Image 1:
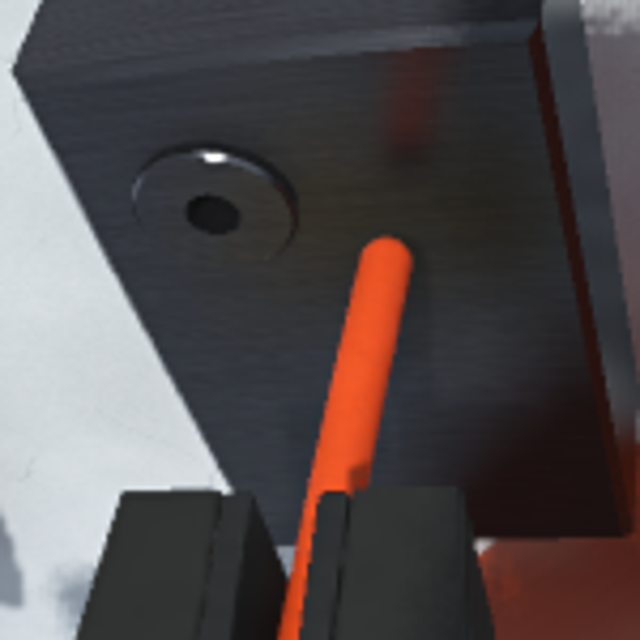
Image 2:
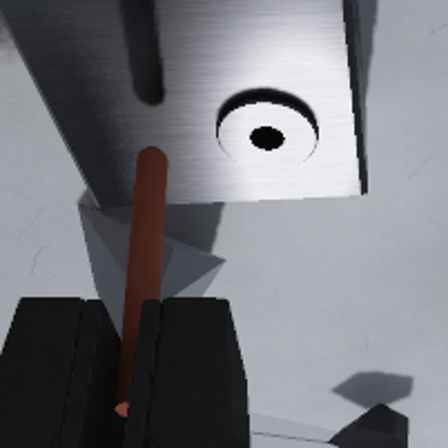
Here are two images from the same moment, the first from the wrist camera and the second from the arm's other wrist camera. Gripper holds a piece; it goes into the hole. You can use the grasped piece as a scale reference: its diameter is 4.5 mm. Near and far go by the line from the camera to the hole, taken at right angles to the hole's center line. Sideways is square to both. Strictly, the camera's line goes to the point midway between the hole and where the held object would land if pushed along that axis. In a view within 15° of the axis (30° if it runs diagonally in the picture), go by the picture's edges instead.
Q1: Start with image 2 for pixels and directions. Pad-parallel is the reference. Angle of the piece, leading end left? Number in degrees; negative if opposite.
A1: +3
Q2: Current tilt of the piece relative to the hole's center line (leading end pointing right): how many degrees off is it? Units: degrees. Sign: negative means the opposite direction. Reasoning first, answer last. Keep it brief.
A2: Leading end at (153, 150)
20 mm back along its center line: (144, 262)
If it were straight, that would be at (138, 262)
The difference has a component of 6.3 px right
At about 7.62 px/mm, that's 6.3 / 7.62 = 0.8 mm
Its rear end leans asin(0.8 / 20) = 2° that way, so its leading end points left
Answer: -2
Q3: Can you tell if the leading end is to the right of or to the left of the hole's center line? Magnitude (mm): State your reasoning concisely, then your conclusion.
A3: Leading end at (153, 150), hole at (267, 138)
Gap along the axis ≈ 3.1 mm
Pushed straight in, it lands at (155, 134)
Its miss has a component of 112.2 px left
Scale that way ≈ 6.87 px/mm
Offset = 112.2 / 6.87 = 16.3 mm
Answer: 16.3 mm left
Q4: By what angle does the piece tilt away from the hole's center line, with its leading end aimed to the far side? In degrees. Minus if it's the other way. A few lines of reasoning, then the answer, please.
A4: Leading end at (153, 150)
20 mm back along its center line: (144, 262)
If it were straight, that would be at (138, 262)
The difference has a component of 0.9 px to the near side
At about 4.19 px/mm, that's 0.9 / 4.19 = 0.2 mm
Its rear end leans asin(0.2 / 20) = 1° that way, so its leading end points to the far side
Answer: +1
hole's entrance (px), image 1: (212, 215)
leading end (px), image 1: (390, 244)
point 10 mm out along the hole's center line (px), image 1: (190, 302)
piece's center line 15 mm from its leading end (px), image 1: (359, 383)
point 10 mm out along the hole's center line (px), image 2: (264, 190)
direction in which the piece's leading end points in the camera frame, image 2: [-0.06, -0.87, 0.48]
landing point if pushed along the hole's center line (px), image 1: (395, 217)
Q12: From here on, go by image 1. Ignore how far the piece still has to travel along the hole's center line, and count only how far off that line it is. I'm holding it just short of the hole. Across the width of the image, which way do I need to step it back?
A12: To the left.
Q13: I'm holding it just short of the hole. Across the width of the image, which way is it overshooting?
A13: To the right.
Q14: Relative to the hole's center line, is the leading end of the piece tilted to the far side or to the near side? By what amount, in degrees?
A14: 1° to the near side
